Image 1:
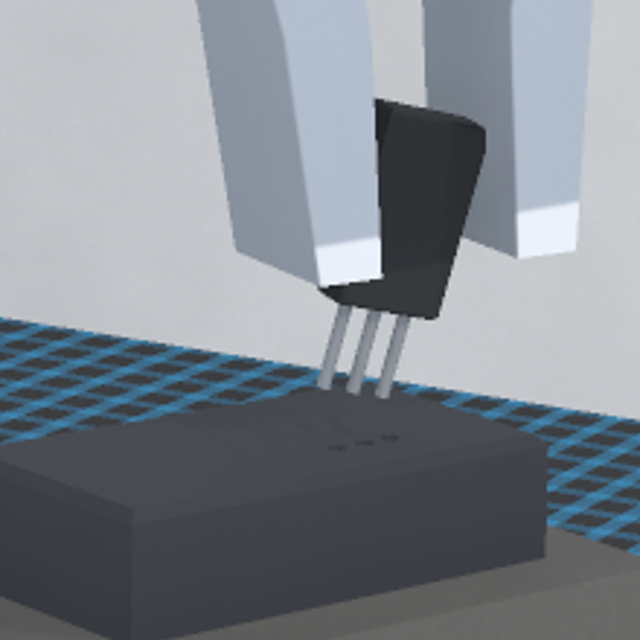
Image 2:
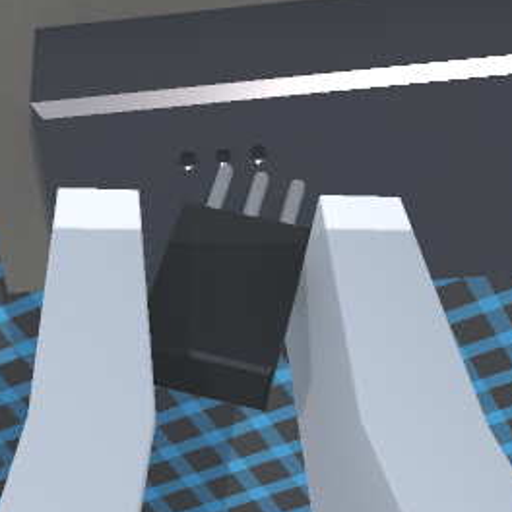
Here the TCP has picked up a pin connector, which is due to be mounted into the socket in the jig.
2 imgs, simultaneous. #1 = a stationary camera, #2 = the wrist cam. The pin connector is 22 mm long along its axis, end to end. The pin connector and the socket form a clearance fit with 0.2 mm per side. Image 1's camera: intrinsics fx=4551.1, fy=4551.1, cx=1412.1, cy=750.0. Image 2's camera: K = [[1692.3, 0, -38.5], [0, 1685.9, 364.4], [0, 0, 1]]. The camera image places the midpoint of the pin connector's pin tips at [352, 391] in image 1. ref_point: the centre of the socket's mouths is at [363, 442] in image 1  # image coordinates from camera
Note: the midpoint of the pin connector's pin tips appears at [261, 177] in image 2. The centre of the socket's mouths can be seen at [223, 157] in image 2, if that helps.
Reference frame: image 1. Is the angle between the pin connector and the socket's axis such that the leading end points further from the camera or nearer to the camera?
nearer
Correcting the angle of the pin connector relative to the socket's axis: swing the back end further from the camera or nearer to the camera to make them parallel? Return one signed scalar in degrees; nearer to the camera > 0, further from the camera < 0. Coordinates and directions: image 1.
2
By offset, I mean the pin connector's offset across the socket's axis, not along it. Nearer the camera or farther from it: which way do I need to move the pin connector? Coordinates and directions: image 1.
Farther from it.
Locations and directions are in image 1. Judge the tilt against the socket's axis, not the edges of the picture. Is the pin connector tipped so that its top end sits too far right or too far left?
right
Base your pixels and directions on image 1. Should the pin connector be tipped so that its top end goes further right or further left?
left
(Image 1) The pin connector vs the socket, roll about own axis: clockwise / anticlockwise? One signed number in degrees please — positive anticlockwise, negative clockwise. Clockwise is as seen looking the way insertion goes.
-12
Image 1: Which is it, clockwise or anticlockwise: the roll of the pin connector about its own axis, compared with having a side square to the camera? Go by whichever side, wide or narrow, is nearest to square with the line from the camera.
anticlockwise
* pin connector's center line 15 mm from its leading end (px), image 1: [405, 203]
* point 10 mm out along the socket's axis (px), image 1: [365, 315]
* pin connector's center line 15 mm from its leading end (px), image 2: [221, 306]
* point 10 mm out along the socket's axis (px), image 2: [227, 249]
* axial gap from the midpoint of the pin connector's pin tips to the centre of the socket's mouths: 4.8 mm
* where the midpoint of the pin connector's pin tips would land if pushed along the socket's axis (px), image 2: [258, 134]
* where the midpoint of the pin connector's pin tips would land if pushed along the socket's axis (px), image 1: [351, 452]
